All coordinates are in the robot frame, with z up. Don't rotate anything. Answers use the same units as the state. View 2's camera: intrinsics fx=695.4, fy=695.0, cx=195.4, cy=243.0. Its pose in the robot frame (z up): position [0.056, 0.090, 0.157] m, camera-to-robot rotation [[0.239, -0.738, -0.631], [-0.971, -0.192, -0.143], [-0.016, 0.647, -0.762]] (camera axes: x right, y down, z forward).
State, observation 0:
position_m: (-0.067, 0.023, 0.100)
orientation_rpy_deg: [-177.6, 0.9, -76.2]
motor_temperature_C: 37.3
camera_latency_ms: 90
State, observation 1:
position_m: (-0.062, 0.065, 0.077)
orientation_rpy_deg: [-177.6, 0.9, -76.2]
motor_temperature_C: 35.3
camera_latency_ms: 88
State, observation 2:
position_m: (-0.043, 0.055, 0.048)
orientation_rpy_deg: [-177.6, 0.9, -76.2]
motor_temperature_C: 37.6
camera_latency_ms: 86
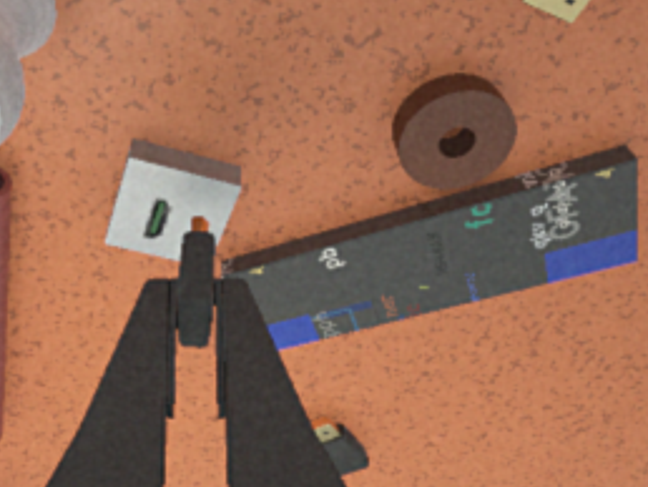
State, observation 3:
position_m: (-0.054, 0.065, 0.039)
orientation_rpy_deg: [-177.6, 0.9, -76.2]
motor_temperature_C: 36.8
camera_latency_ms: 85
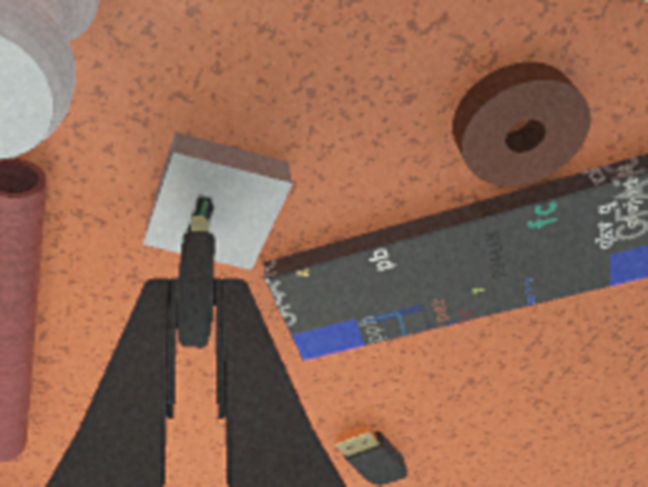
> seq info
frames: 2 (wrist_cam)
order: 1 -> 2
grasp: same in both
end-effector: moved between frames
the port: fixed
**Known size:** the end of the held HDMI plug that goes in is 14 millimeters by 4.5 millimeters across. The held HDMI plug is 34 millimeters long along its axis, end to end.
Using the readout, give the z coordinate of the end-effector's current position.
0.039

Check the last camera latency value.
85 ms

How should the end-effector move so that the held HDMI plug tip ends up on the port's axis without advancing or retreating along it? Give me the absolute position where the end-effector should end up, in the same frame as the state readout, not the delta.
(-0.054, 0.065, 0.039)

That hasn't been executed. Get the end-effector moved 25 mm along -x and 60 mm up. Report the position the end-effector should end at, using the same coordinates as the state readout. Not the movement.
(-0.079, 0.065, 0.099)
